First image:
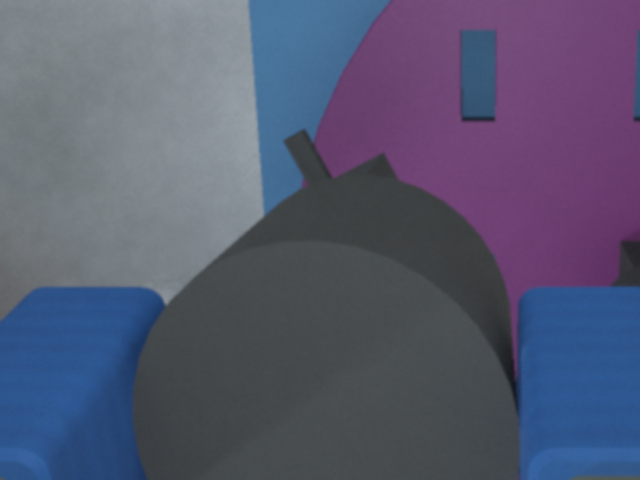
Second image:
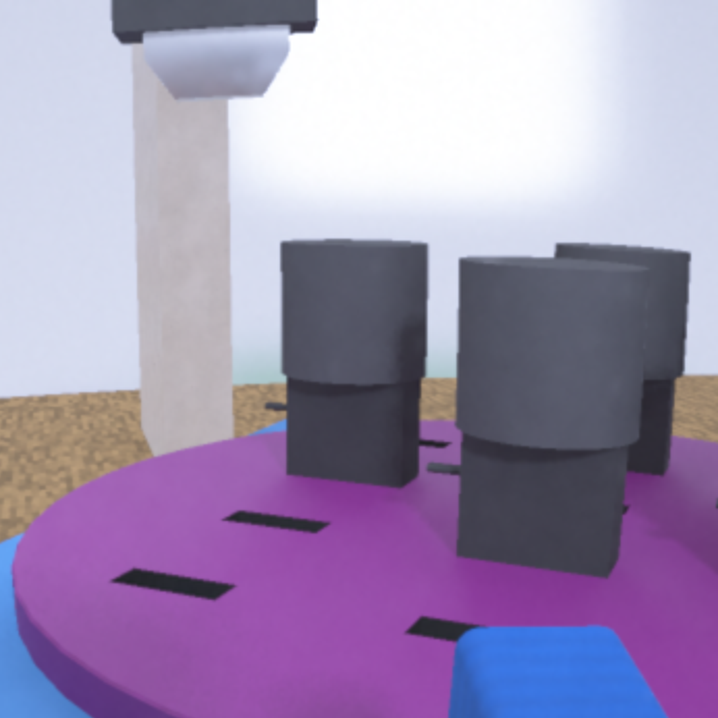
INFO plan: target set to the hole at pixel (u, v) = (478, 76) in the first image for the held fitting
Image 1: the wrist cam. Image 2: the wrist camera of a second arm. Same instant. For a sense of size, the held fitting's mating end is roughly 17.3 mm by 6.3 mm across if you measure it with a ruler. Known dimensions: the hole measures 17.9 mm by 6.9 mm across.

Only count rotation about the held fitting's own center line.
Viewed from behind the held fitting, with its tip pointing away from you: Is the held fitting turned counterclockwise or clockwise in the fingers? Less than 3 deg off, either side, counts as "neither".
Counterclockwise
